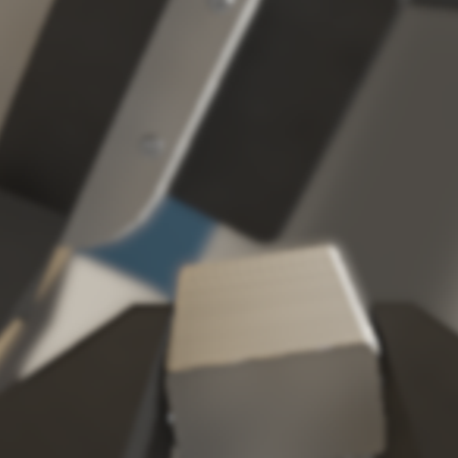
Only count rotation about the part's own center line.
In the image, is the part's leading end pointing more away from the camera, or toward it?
away
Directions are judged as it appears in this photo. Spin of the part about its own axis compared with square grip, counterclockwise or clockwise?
counterclockwise
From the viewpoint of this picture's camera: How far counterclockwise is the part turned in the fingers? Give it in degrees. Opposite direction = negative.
+8
